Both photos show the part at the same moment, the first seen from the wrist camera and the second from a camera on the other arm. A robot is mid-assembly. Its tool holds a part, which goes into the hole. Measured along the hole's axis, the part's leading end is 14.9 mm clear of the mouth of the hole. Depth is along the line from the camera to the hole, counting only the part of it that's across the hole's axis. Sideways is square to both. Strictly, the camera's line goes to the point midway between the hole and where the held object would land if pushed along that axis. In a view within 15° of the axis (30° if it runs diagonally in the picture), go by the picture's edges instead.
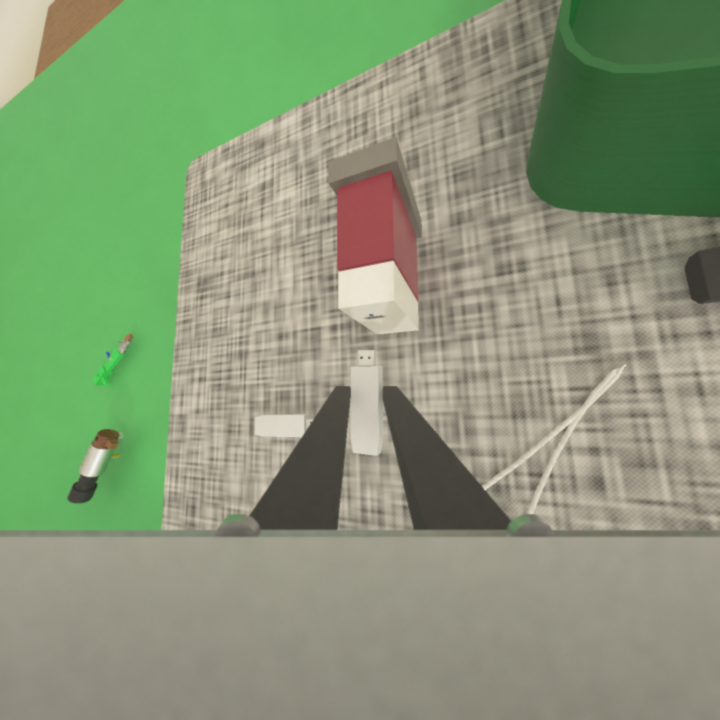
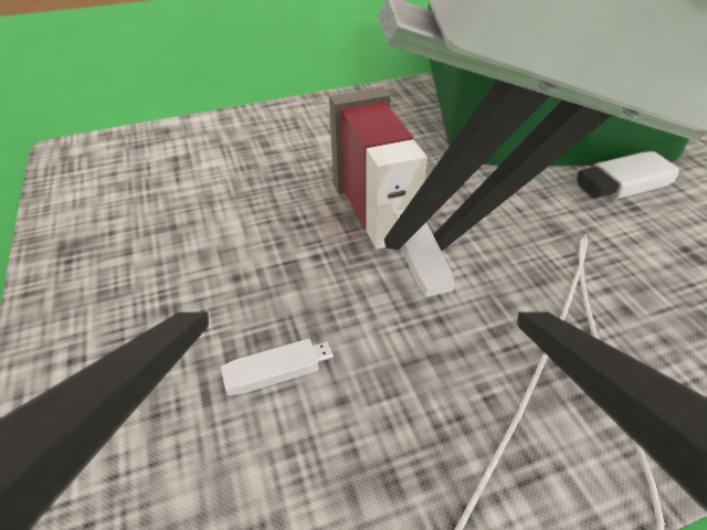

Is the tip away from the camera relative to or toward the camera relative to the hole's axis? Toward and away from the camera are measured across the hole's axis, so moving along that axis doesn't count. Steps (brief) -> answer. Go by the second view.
The second view: tip at [402, 211], hole at [396, 194]
The first view: tip at [366, 350], hole at [374, 317]
Let g be the gap along the axis, d the offset away from the second view's camera, and s the offset to the right in the second view
s ≈ -1.9 mm
In the second view it looks 7.5 mm out along the axis: 0.68 g + 0.74 d = 7.5
In the first view it looks 14.0 mm out along the axis: 0.96 g + 0.2 d - 0.21 s = 14.0
Solving: g = 14.9 mm, d = -3.6 mm
=> toward
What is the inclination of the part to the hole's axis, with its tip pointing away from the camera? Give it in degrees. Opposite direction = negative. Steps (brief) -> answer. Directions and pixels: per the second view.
Tip at [402, 211]
30 mm back along its center line: [427, 262]
If it were straight, that would be at [431, 256]
The difference has a component of 3.5 px away from the camera
At about 1.61 px/mm, that's 3.5 / 1.61 = 2.2 mm
Its tail end leans asin(2.2 / 30) = 4° that way, so its tip points toward the camera
=> -4
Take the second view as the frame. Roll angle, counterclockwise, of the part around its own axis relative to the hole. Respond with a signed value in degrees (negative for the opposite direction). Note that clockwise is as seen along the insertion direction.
1
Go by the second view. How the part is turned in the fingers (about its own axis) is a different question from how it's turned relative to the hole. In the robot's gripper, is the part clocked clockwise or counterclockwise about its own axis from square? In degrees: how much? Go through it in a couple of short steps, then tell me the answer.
Across its tip, its midline runs from [393, 213] to [411, 209]
Square in the fingers, that would run from [394, 210] to [410, 212]
So it's rolled about 23° counterclockwise
=> 23 degrees counterclockwise
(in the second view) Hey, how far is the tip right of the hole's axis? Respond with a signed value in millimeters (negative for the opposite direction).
-1.9
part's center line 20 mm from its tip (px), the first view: [366, 396]
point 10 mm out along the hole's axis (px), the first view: [374, 339]
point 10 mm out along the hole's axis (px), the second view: [404, 207]
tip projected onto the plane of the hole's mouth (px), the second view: [390, 192]
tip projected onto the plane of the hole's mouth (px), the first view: [365, 316]
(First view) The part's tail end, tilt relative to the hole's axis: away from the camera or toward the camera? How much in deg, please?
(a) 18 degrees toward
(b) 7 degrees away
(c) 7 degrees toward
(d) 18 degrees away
b
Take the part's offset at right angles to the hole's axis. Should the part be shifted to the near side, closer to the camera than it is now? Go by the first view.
No
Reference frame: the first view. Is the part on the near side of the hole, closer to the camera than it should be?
Yes
